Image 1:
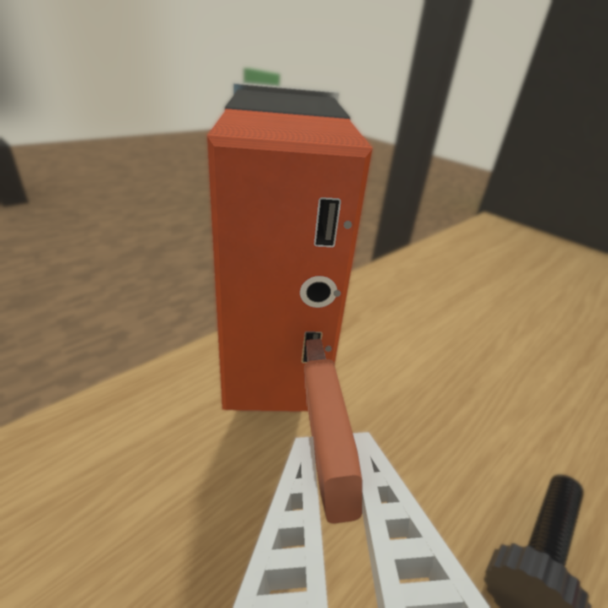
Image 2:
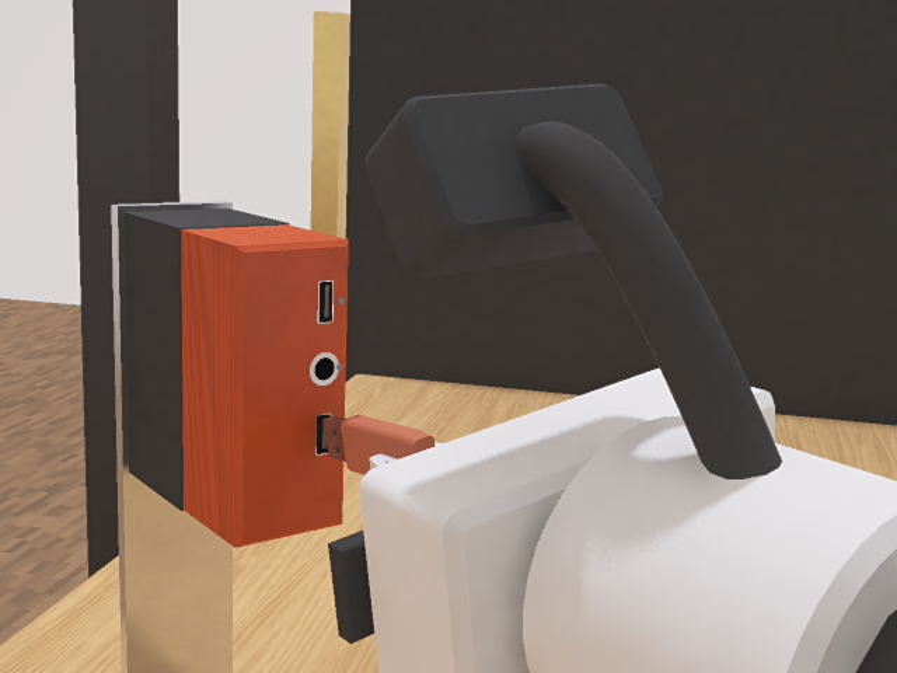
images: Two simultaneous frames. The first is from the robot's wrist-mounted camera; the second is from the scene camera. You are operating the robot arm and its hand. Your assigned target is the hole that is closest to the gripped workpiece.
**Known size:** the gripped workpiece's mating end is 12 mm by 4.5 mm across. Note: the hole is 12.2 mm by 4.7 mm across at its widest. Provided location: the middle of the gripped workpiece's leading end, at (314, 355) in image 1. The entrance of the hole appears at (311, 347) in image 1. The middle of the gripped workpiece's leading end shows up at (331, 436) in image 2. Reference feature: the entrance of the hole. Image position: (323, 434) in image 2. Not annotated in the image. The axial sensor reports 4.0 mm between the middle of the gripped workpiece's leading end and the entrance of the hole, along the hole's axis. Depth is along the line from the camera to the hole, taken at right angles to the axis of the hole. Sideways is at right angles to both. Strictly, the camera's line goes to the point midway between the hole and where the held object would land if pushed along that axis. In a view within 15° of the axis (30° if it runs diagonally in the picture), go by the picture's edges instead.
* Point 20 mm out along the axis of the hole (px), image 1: (316, 397)
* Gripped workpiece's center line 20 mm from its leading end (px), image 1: (324, 403)
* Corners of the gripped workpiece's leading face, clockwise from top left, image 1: (305, 340), (321, 338), (322, 370), (308, 372)
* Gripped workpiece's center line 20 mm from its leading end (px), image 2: (370, 447)
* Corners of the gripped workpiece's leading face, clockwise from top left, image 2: (322, 419), (334, 415), (340, 452), (328, 457)
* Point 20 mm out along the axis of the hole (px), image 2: (358, 452)
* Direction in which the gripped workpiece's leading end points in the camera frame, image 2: [-0.63, -0.09, 0.77]
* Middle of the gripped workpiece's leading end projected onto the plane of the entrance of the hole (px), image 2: (325, 432)
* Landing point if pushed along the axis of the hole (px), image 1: (313, 346)

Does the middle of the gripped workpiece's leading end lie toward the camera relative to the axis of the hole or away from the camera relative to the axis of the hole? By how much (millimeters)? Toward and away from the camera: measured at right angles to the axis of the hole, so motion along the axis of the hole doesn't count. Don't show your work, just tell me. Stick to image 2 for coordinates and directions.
Away, 0.3 mm

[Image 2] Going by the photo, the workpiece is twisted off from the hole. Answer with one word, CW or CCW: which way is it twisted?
CCW

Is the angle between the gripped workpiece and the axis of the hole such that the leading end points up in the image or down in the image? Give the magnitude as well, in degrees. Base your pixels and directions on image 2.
Down, 6°

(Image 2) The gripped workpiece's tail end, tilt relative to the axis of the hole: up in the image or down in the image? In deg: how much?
Up, 6°
